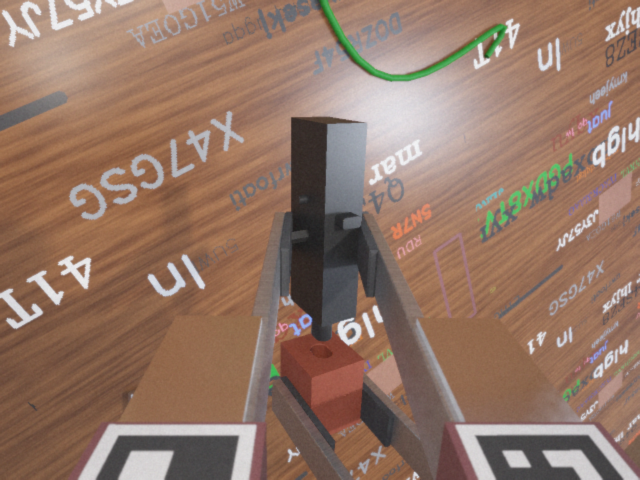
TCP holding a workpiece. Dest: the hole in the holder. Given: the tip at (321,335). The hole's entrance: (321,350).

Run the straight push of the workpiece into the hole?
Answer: Yes. It's lined up and straight, so guide it straight in.
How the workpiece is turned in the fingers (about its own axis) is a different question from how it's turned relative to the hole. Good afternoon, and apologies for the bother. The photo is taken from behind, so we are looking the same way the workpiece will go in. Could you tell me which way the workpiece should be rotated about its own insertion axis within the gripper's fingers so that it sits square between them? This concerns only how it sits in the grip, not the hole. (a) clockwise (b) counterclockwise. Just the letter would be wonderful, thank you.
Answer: a
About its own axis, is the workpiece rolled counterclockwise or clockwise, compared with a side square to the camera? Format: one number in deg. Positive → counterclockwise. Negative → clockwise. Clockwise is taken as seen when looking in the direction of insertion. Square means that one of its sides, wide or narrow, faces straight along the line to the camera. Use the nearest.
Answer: 32
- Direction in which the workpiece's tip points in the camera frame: [-0.02, 0.94, 0.34]
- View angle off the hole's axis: 56 degrees
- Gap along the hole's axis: 5.5 mm
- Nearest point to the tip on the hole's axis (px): (321,335)
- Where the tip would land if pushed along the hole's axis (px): (320,350)
